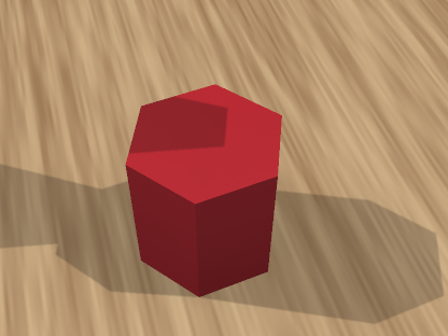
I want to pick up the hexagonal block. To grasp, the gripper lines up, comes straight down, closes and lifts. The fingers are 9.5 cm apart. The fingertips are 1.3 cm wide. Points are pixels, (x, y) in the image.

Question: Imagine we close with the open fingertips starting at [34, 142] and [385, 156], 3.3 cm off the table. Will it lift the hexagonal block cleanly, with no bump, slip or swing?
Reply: Yes
